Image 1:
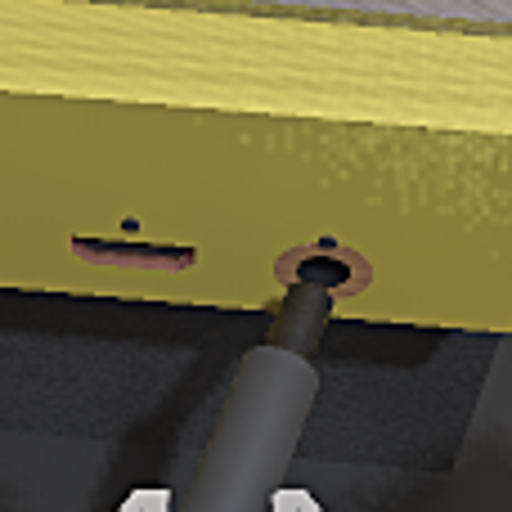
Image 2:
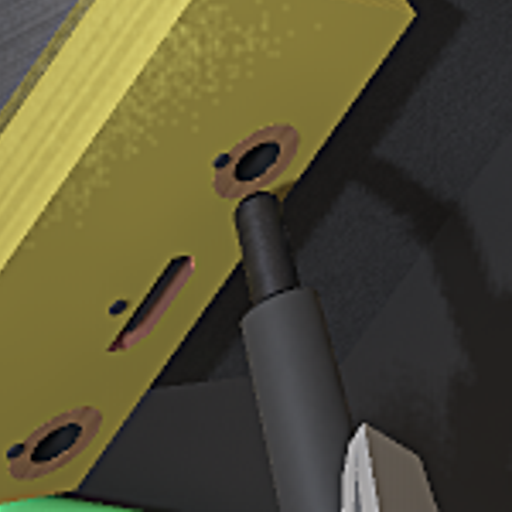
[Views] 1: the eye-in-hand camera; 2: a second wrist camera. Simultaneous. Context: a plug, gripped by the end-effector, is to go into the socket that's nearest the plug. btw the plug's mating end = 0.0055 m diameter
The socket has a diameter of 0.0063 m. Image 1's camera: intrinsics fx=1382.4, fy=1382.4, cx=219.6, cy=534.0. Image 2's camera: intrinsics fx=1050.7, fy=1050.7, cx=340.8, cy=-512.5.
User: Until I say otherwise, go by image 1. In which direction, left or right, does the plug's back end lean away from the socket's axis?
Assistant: Left
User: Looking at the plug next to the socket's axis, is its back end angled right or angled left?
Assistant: Left
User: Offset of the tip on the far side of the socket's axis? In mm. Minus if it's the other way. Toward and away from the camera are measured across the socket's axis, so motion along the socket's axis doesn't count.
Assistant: -2.1
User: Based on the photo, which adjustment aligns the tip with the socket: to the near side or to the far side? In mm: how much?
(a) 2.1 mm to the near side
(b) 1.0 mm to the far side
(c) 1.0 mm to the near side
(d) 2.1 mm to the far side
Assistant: d
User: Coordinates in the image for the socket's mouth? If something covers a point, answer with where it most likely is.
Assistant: (323, 272)
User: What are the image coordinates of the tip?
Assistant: (312, 291)
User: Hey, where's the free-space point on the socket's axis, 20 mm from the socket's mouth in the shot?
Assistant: (310, 425)
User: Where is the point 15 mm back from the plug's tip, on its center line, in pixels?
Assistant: (269, 400)
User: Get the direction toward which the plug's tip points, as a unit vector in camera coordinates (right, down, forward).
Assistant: [0.34, -0.85, 0.39]
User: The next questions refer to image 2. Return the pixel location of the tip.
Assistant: (254, 199)
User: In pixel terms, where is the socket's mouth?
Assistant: (257, 161)
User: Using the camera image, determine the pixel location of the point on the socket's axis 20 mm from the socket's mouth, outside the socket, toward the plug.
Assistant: (336, 328)
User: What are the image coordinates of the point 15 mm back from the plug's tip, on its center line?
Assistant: (290, 352)
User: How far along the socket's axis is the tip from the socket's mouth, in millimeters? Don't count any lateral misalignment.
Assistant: 4.1 mm
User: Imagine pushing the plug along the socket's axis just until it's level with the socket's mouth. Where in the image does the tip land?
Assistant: (239, 168)
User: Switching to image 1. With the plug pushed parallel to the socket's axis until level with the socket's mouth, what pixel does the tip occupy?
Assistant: (315, 260)
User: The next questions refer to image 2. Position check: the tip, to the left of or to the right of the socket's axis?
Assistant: Left
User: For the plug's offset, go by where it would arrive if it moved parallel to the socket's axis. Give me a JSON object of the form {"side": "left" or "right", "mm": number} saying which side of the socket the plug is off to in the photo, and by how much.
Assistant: {"side": "left", "mm": 2.1}
